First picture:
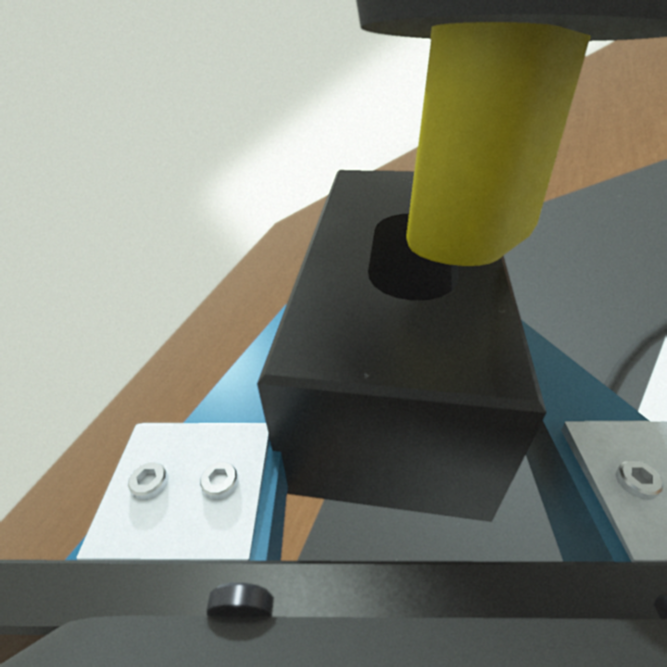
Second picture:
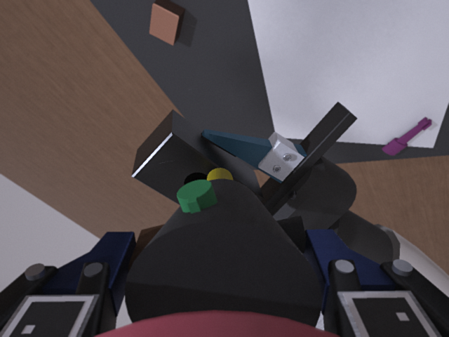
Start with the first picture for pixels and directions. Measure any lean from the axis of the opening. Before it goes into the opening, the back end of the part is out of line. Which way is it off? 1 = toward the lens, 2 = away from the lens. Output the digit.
2
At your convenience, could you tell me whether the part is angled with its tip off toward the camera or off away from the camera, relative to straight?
Toward
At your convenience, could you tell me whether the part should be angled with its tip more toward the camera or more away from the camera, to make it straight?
Away
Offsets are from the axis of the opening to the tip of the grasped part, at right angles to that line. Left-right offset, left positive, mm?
-8 mm
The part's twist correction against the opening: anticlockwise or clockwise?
The twist correction is anticlockwise.
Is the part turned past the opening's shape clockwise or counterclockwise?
clockwise
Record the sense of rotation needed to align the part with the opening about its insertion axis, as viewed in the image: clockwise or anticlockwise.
anticlockwise
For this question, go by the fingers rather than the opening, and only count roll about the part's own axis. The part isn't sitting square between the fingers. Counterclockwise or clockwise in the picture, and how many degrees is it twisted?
Counterclockwise, 15°
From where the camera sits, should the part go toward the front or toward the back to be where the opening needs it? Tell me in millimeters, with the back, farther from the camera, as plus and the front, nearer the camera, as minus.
+2 mm
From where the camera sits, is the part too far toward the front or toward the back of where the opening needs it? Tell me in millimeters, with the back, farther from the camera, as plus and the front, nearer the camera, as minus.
-2 mm
